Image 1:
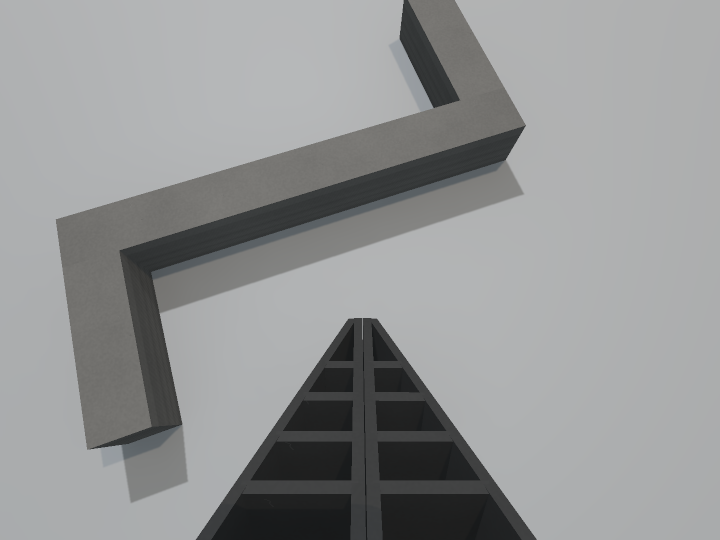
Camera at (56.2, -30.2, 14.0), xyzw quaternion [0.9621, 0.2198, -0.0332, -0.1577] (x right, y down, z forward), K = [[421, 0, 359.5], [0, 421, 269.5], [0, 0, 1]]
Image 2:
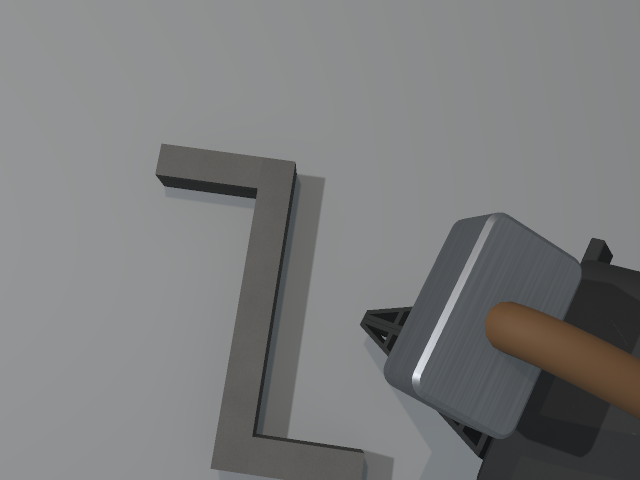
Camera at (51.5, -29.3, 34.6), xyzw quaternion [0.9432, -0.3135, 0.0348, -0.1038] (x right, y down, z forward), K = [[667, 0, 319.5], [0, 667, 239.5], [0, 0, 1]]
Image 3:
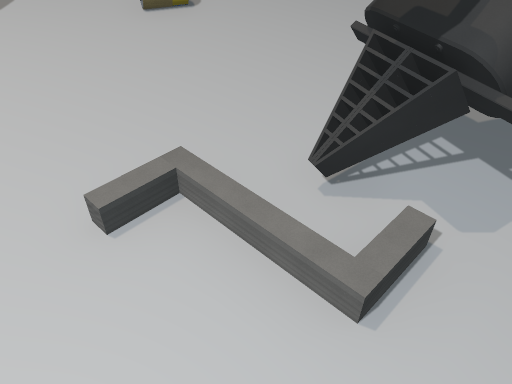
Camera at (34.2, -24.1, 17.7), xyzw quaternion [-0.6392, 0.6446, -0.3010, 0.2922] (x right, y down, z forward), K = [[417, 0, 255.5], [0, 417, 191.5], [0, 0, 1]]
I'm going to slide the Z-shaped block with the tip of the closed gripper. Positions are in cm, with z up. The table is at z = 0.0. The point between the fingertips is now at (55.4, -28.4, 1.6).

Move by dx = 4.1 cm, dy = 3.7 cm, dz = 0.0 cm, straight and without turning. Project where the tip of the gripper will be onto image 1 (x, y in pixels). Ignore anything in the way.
(533, 287)

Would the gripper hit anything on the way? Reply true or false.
false

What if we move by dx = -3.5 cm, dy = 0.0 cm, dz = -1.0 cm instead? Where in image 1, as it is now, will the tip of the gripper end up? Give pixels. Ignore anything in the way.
(267, 298)

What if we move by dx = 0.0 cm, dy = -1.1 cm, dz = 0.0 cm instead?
(346, 373)

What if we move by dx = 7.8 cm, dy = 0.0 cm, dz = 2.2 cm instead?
(682, 476)

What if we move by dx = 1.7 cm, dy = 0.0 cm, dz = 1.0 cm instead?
(419, 360)

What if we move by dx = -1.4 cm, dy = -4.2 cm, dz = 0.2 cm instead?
(248, 458)

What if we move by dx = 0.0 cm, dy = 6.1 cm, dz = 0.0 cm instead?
(440, 176)

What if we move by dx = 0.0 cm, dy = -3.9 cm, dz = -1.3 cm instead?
(305, 464)
